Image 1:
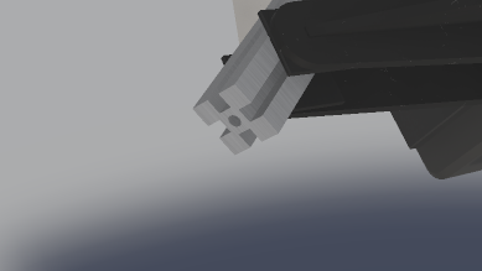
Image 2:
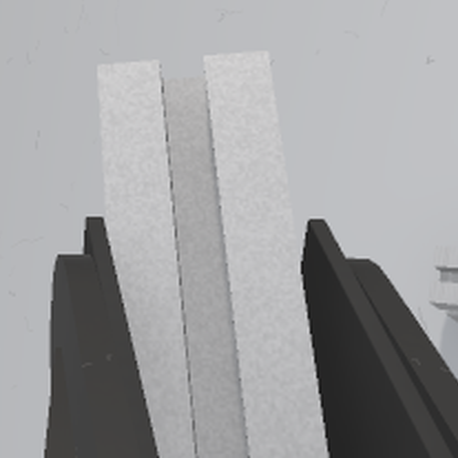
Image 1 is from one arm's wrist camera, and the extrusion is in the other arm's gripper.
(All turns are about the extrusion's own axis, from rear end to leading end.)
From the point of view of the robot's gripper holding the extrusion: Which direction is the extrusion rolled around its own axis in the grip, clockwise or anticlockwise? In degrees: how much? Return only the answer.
14° anticlockwise
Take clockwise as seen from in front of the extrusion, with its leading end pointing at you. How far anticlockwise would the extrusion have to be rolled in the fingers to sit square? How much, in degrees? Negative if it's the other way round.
14
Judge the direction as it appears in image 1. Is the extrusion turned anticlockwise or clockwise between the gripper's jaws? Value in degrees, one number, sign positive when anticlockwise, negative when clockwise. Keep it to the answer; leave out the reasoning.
-14
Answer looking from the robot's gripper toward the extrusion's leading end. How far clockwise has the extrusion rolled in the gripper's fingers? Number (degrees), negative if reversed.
-14
